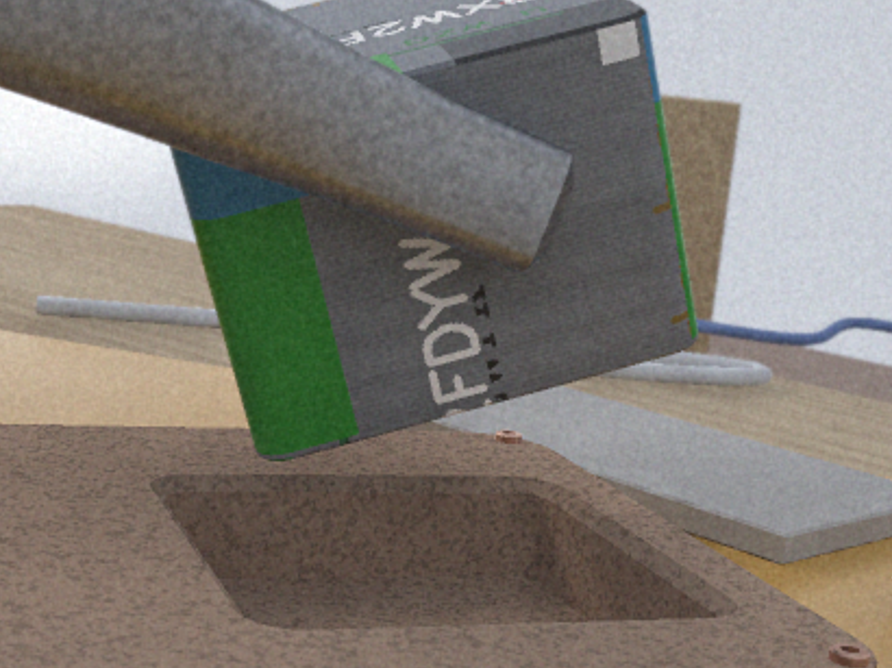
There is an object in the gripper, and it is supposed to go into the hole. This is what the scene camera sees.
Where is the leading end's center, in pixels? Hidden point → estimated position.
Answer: x=443, y=329

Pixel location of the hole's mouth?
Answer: x=426, y=539

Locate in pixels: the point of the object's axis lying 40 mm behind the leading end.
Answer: x=378, y=38

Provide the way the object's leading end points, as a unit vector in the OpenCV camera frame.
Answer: [0.20, 0.90, 0.40]

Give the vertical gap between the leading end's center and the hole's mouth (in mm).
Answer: 24.2 mm

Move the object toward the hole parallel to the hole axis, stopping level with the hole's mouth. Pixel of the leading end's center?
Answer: x=425, y=502

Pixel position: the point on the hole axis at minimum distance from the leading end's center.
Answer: x=446, y=352

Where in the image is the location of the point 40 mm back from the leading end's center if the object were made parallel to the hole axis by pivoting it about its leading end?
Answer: x=476, y=27

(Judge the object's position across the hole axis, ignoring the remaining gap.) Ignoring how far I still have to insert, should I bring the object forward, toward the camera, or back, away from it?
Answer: I should bring it forward.

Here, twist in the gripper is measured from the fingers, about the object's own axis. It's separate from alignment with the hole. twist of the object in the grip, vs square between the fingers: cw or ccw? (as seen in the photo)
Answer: cw

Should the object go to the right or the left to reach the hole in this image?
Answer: The right

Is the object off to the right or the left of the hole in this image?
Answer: The left

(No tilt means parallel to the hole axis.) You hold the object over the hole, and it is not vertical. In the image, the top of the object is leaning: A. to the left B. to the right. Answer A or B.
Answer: A

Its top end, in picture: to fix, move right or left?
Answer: right

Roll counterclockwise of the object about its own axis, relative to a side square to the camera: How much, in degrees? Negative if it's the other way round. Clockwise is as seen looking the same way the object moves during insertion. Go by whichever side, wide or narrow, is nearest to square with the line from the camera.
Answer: 6

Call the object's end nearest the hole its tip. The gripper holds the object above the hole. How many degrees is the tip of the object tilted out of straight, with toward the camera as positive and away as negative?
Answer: -14°

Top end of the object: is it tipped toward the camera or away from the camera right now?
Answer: toward

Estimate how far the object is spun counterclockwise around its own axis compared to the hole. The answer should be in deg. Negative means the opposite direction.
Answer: -10

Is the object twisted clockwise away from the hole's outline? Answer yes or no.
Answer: Yes
